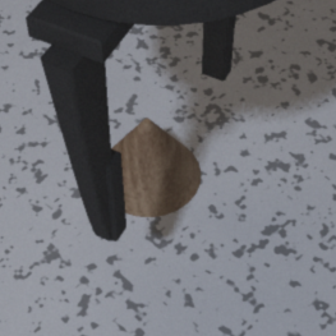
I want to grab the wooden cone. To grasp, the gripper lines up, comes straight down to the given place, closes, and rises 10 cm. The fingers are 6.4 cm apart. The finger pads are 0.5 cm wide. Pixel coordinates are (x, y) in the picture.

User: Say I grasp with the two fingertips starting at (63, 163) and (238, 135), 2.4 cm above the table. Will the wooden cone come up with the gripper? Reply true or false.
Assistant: false
